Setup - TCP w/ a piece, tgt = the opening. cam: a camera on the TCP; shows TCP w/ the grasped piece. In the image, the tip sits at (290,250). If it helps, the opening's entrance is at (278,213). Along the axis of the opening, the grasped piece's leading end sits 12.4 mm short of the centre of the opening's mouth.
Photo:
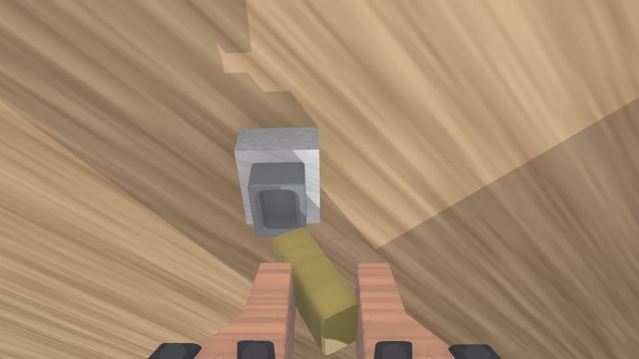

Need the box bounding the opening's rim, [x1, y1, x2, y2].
[258, 192, 297, 232]
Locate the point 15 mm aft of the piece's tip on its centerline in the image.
(315,289)
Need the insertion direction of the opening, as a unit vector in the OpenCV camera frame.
[-0.02, -0.63, 0.77]
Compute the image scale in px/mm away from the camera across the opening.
2.4
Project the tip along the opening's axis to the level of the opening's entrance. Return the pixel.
(291,219)
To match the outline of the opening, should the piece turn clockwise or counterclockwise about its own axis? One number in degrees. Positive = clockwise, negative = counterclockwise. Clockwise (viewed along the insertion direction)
0
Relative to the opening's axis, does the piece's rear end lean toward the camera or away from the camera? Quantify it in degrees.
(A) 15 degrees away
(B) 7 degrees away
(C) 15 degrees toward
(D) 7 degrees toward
D
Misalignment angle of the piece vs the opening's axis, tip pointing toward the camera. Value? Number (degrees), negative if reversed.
-7
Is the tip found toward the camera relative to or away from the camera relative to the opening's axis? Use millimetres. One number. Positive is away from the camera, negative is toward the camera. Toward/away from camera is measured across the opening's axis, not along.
2.3
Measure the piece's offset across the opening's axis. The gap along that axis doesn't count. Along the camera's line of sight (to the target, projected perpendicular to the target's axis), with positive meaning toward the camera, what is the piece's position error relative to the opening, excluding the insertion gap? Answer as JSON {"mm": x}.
{"mm": -2.3}
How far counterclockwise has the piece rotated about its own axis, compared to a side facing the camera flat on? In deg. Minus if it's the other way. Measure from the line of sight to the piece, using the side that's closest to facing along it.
-19
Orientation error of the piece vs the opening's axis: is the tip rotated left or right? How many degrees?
26 degrees left
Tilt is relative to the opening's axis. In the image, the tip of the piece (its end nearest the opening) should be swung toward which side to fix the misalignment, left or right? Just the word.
right
